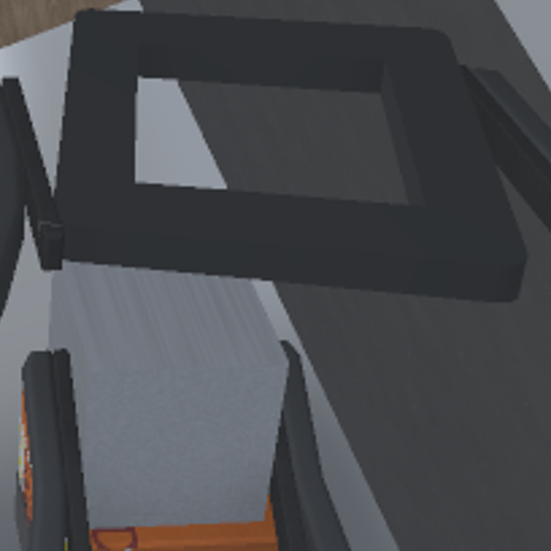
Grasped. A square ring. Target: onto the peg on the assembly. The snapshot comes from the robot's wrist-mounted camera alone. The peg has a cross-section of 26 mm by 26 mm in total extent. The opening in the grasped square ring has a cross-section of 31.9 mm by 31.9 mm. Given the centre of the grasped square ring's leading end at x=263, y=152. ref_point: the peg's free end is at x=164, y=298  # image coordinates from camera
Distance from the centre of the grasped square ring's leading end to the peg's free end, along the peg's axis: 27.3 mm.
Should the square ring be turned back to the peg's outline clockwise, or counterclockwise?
counterclockwise

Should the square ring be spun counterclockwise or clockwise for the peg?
Counterclockwise

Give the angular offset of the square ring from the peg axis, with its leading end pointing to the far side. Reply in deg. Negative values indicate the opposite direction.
1

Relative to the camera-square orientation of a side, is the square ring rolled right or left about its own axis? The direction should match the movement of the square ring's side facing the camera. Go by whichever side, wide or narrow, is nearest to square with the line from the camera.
right

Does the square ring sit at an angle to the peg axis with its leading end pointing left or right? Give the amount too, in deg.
1 degree right

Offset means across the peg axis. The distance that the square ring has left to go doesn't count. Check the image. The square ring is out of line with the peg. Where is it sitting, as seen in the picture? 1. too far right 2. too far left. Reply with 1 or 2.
1

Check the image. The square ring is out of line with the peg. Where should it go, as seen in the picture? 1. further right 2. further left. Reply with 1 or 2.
2

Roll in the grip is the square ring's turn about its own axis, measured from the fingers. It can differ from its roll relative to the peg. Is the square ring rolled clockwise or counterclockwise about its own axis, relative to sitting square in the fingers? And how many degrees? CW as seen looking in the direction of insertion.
14 degrees clockwise

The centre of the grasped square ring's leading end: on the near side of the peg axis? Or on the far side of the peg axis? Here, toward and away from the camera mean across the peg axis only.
near side

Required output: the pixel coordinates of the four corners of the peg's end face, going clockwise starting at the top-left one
x=54, y=242, x=230, y=235, x=289, y=362, x=89, y=370

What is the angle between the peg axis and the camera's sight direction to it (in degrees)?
50

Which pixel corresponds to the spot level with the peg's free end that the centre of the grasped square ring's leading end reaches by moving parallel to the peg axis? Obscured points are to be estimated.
x=240, y=320

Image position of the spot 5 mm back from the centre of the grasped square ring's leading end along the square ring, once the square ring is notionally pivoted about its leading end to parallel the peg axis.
x=268, y=119

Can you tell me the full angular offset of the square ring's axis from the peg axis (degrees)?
2
